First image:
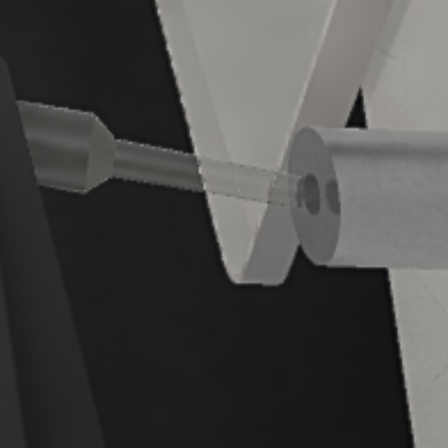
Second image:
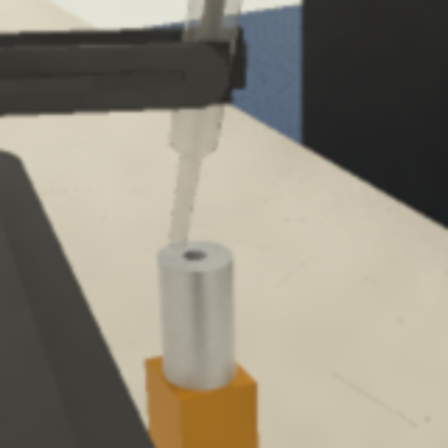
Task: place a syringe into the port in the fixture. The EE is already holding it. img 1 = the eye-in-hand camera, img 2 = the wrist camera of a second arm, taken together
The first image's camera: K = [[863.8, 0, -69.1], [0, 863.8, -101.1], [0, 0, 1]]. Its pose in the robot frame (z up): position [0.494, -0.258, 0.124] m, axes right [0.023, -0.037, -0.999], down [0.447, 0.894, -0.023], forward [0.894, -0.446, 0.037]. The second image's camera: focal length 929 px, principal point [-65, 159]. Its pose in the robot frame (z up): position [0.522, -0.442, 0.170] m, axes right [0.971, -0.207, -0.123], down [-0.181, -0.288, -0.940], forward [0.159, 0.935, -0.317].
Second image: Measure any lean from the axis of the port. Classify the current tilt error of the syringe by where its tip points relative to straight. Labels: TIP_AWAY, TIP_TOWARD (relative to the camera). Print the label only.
TIP_AWAY
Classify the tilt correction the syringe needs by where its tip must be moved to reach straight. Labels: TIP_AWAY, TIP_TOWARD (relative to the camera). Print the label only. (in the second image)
TIP_TOWARD
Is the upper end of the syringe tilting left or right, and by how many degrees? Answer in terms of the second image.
Right, 10 degrees
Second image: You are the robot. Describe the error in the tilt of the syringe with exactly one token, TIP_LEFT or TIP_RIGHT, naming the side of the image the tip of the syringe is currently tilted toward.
TIP_LEFT
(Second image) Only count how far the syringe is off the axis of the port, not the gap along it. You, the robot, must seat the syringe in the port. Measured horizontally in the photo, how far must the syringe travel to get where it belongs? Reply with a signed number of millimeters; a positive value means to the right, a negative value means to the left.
+3.6 mm
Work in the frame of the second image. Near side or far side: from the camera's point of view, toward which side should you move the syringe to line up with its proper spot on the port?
Far side
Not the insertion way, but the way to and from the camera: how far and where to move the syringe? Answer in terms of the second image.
1.3 mm farther from the camera
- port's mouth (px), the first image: [311, 194]
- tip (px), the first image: [300, 192]
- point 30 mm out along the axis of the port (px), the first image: [61, 185]
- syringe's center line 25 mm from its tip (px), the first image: [83, 152]
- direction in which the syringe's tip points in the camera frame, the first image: [0.97, 0.13, -0.20]
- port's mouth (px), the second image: [194, 255]
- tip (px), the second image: [176, 246]
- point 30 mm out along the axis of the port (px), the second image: [189, 121]
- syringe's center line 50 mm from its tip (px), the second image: [212, 20]
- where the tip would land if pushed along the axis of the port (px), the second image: [177, 258]
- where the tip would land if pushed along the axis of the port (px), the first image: [324, 193]
